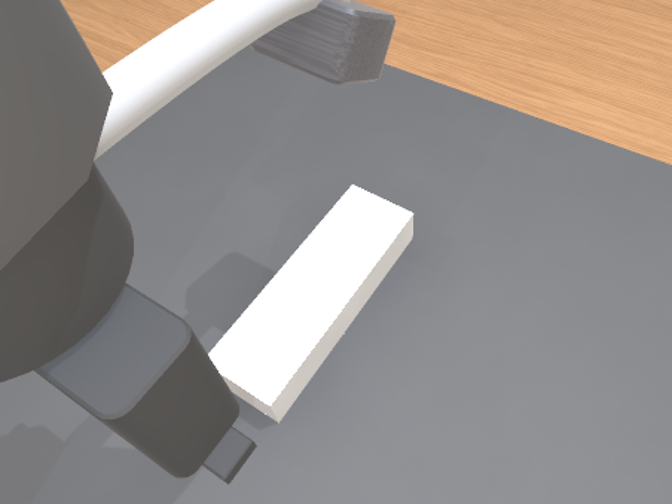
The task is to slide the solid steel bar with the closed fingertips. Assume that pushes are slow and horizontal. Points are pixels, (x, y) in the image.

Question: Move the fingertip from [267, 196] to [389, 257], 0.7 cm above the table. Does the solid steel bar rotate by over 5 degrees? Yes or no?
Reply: Yes
